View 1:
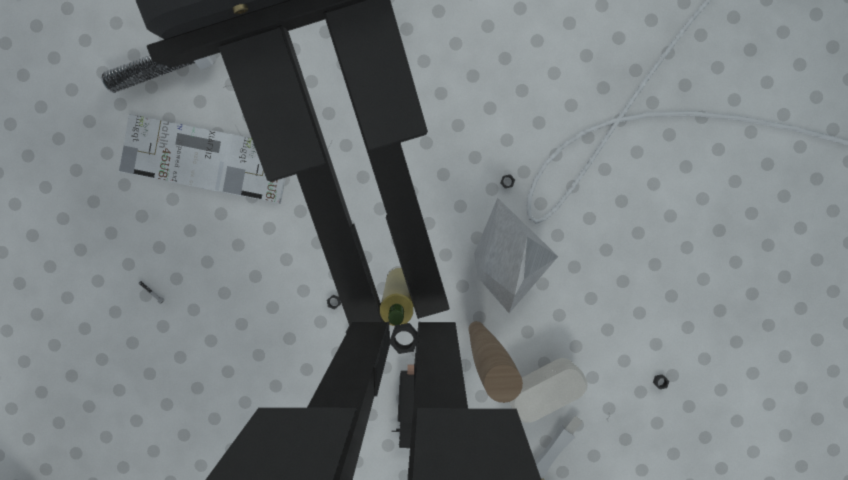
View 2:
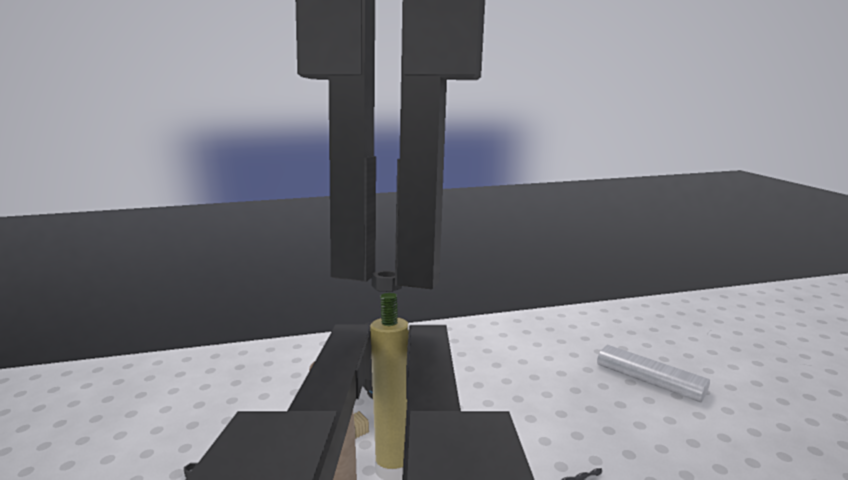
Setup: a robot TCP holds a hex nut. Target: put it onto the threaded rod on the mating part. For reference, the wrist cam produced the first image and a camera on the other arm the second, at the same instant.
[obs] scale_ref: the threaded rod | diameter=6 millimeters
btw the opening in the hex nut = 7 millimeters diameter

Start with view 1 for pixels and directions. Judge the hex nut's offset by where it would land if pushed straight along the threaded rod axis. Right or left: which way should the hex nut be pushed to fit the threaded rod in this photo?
It should be pushed to the left.
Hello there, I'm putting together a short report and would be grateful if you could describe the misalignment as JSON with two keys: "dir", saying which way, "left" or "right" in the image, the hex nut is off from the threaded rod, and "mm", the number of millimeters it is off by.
{"dir": "right", "mm": 3.7}
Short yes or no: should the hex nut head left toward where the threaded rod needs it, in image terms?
Yes
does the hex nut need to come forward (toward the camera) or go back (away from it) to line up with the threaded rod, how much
forward, 6.6 mm
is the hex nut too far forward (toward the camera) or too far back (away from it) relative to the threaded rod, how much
too far back, 6.6 mm
